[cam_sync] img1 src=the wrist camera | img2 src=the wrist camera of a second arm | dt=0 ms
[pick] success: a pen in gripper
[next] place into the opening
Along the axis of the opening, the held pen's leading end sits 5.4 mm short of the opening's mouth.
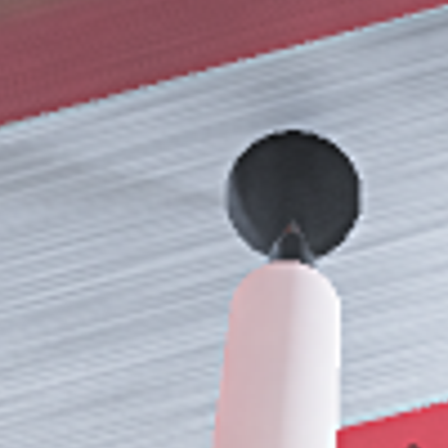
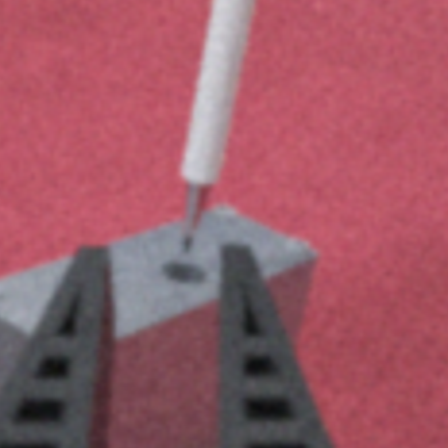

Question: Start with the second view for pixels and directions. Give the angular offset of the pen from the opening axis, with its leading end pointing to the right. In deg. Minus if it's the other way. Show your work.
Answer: Leading end at (185, 253)
50 mm back along its center line: (219, 81)
If it were straight, that would be at (217, 80)
The difference has a component of 1.5 px to the right
At about 3.91 px/mm, that's 1.5 / 3.91 = 0.4 mm
Its rear end leans asin(0.4 / 50) = 0° that way
So: 0

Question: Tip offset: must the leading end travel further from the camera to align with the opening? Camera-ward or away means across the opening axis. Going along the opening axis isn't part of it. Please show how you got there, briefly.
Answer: The second view: leading end at (185, 253), opening at (185, 273)
The first view: leading end at (293, 227), opening at (293, 197)
Let g be the gap along the axis, d the offset away from the second view's camera, and s the offset to the right in the second view
s ≈ -0.8 mm
In the second view it looks 5.2 mm out along the axis: 0.9 g + 0.43 d = 5.2
In the first view it looks 2.8 mm out along the axis: 0.32 g + 0.77 d - 0.54 s = 2.8
Solving: g = 5.4 mm, d = 0.8 mm
So: No
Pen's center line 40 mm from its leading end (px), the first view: (279, 386)
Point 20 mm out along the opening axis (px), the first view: (288, 269)
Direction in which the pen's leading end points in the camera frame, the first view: [0.02, -0.48, 0.88]
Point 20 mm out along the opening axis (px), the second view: (197, 207)
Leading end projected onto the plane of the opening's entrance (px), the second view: (182, 271)
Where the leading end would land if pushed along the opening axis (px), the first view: (294, 208)
